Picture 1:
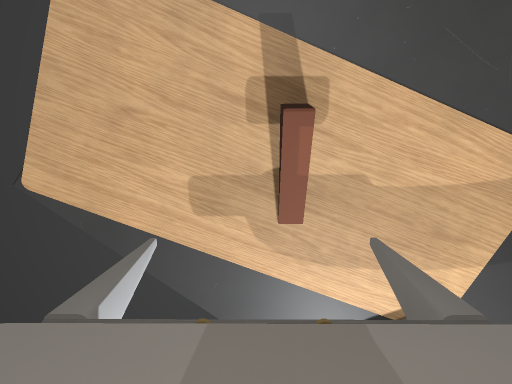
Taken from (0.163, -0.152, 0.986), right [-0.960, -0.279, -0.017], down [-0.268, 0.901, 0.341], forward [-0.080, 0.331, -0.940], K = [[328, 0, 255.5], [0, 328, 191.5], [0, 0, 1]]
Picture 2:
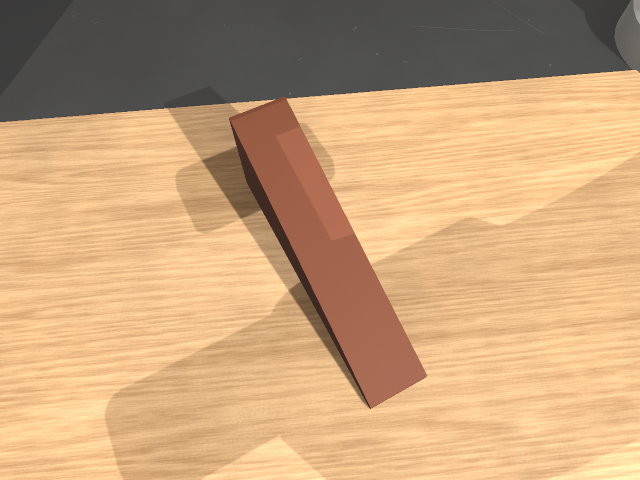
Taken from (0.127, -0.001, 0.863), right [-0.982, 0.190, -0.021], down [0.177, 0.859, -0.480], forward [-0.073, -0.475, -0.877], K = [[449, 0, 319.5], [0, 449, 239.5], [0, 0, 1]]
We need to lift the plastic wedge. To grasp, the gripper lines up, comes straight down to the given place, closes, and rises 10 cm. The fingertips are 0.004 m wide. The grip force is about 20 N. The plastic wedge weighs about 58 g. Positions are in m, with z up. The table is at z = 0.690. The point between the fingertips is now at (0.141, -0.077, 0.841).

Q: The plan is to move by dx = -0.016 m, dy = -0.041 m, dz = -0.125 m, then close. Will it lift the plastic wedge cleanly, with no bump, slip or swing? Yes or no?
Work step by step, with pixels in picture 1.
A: Open fingertips: (231, 130) and (360, 129)
Their height above the table: 0.026 m
Way in: clear.
The fingers overlap it by 0.012 m from their tips.
Width at the pads: 0.023 m
Once gripped, the pads press on it head-on.
Weight: about 58 g
Center of mass: (294, 153), 0.022 m horizontally from the middle of where it's gripped
The pads can hold that.
Answer: Yes
